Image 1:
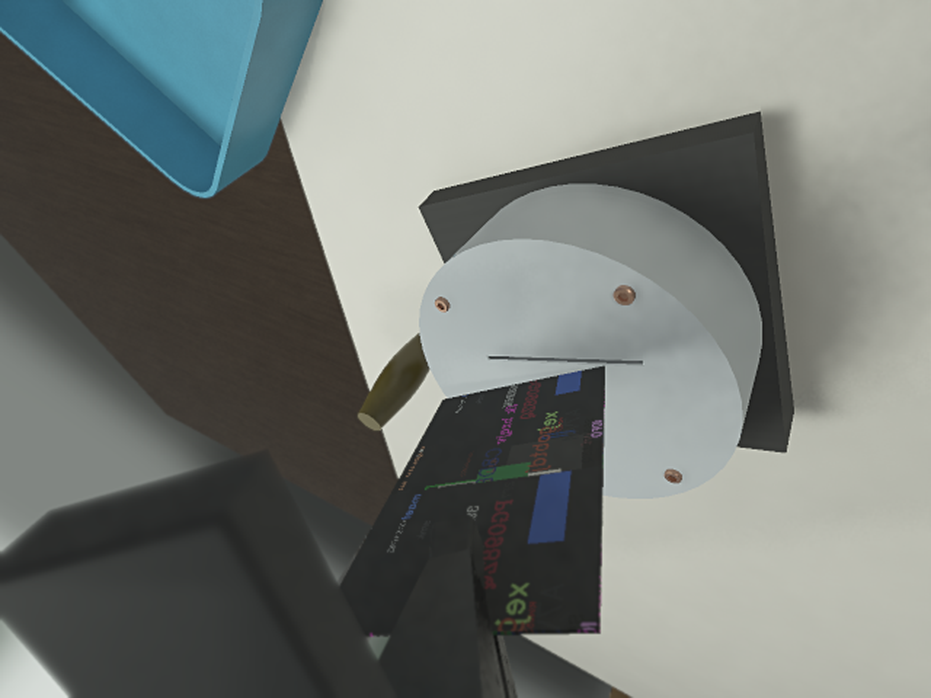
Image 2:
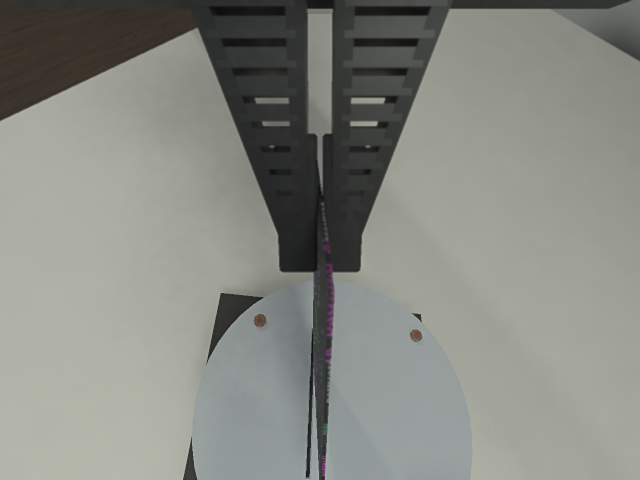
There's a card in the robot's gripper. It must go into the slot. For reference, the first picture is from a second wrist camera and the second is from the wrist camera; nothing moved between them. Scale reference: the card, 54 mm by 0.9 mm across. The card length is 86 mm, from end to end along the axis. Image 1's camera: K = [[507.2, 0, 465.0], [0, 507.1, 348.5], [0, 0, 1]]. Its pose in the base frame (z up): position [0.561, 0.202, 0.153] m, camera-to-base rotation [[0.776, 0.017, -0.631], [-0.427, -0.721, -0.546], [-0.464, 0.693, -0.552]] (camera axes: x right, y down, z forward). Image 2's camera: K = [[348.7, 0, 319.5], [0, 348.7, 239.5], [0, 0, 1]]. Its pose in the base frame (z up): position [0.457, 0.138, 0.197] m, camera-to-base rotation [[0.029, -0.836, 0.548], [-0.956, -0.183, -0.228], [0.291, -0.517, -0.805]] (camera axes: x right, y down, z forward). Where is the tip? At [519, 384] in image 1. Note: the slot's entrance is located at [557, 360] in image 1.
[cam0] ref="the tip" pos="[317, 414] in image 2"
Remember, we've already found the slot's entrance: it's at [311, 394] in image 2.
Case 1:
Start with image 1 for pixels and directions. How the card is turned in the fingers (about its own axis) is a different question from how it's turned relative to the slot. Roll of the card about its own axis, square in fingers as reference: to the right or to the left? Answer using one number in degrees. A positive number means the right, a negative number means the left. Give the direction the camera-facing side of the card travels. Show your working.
Across its tip, its midline runs from [447, 399] to [600, 367]
Square in the fingers, that would run from [445, 395] to [601, 371]
So it's rolled about 3° to the left
Answer: -3

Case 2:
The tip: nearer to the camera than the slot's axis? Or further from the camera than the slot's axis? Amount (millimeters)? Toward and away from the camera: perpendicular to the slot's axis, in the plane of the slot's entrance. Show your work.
Image 1: tip at [519, 384], slot at [557, 360]
Image 2: tip at [317, 414], slot at [311, 394]
Let g be the gap along the axis, d the offset away from image 1's camera, and s the offset to the right in image 1
s ≈ -5.9 mm
In image 1 it looks 12.6 mm out along the axis: 0.74 g + 0.67 d + 0.02 s = 12.6
In image 2 it looks 6.3 mm across the axis (down is positive): 1.0 d - 0.06 s = 6.3
Solving: g = 11.8 mm, d = 5.9 mm
Answer: 5.9 mm further

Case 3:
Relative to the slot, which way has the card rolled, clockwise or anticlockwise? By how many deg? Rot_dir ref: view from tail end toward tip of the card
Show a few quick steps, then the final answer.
Across its tip, its midline runs from [447, 399] to [600, 367]
Matched to the slot, that would run from [445, 396] to [601, 370]
So it's rolled about 3° anticlockwise
Answer: 3° anticlockwise

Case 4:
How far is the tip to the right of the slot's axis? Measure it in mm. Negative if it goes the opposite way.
-5.9

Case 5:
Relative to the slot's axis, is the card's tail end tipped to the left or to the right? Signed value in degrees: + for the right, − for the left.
9

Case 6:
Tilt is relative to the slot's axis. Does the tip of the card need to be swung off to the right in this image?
Yes.

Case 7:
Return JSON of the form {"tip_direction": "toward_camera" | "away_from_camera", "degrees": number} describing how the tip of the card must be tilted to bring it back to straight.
{"tip_direction": "toward_camera", "degrees": 22}

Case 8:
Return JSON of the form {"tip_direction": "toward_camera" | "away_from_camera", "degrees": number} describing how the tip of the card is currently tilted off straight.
{"tip_direction": "away_from_camera", "degrees": 22}
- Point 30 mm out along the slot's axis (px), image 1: [515, 427]
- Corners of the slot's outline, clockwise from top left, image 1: [490, 356], [638, 361], [639, 365], [491, 359]
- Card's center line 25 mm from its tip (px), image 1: [504, 429]
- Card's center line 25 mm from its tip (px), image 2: [318, 372]
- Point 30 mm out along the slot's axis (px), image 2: [327, 379]
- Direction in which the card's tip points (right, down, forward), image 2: [-0.01, 0.81, 0.58]
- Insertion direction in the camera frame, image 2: [-0.19, 0.53, 0.82]
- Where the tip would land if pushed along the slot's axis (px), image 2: [311, 418]
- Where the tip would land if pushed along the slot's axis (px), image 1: [534, 360]

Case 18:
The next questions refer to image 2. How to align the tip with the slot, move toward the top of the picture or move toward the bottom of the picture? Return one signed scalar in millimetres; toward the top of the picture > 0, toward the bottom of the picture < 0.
8.4

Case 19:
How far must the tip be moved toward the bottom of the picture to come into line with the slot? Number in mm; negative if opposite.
-8.4
